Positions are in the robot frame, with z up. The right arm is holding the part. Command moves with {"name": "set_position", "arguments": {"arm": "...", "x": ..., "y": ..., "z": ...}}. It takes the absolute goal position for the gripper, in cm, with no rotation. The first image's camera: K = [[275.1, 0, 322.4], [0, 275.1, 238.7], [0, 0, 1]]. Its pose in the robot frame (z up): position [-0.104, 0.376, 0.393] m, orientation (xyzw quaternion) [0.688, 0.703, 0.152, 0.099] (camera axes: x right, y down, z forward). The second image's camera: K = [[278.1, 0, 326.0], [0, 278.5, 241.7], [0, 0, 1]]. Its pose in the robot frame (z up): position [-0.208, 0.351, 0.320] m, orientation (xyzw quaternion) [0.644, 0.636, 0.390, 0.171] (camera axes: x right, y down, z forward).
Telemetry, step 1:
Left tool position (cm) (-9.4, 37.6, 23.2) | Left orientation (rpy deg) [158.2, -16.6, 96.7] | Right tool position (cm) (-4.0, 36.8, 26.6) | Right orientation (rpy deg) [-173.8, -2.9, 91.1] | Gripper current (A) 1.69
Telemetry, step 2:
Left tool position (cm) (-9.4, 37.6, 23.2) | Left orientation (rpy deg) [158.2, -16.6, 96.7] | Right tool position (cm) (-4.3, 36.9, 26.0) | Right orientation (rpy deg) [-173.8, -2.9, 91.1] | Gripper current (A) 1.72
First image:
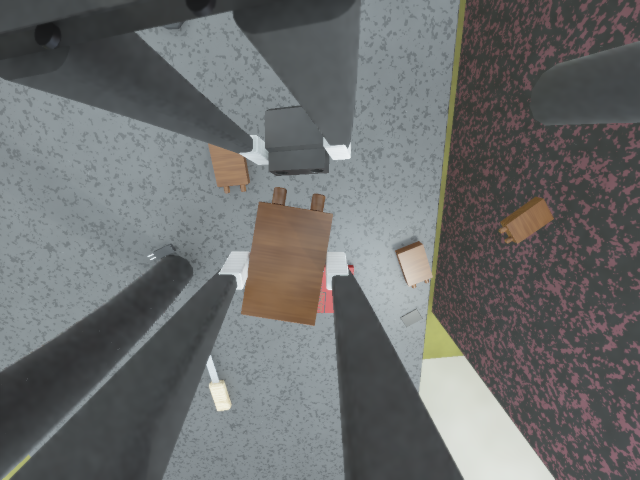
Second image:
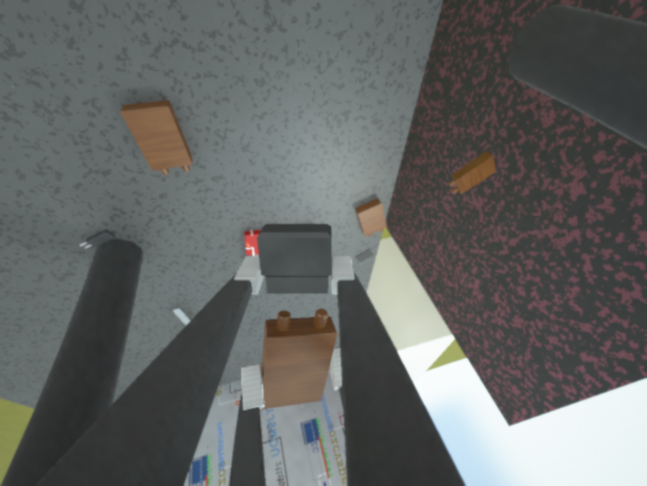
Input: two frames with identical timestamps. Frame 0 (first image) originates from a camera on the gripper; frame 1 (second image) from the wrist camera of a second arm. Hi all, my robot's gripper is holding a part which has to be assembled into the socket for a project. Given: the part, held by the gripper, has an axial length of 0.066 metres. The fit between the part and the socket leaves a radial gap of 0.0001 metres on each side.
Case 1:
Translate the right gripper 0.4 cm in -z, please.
{"name": "set_position", "arguments": {"arm": "right", "x": -4.3, "y": 36.9, "z": 25.6}}
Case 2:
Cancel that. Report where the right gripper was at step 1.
(-4.0, 36.8, 26.6)
